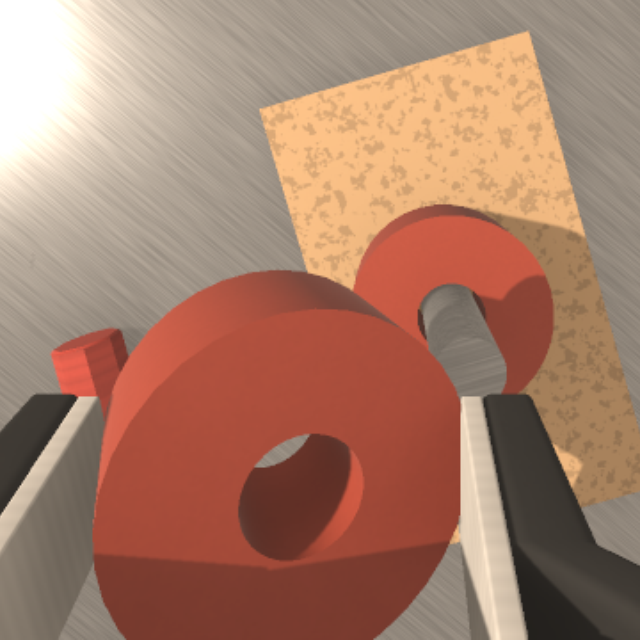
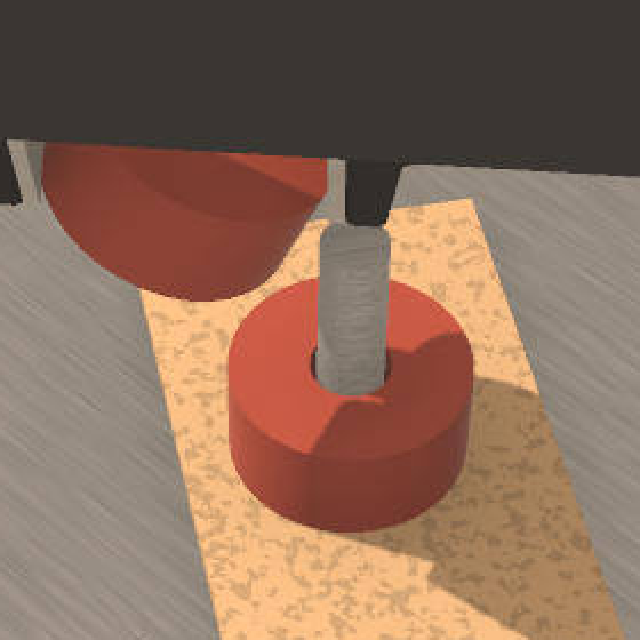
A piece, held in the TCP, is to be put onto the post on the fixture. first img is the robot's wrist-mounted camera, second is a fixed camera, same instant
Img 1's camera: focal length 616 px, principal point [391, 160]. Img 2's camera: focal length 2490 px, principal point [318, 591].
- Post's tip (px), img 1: [470, 373]
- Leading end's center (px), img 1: [267, 417]
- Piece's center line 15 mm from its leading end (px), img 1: [296, 481]
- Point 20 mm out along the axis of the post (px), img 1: [493, 445]
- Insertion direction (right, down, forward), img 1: [0.00, -0.04, 1.00]
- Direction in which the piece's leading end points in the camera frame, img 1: [-0.38, -0.05, 0.92]
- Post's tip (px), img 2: [355, 242]
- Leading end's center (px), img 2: [166, 194]
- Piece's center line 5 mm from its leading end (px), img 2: [179, 171]
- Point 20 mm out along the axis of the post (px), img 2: [358, 140]
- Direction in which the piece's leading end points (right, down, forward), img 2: [-0.39, 0.51, 0.77]
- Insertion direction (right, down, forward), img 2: [-0.01, 0.59, 0.81]
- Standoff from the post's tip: 9.3 mm
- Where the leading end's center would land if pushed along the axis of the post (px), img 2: [168, 241]
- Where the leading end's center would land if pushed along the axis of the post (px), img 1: [280, 387]
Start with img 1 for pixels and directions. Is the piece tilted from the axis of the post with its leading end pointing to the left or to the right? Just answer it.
Left
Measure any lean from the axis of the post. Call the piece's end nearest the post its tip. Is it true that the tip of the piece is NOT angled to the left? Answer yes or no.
no
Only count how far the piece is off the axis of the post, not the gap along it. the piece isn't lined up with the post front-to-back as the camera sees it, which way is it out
back, away from the camera
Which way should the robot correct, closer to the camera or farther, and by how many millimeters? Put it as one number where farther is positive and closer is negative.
-3.7 mm
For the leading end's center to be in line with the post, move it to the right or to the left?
Right
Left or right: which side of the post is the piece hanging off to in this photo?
left
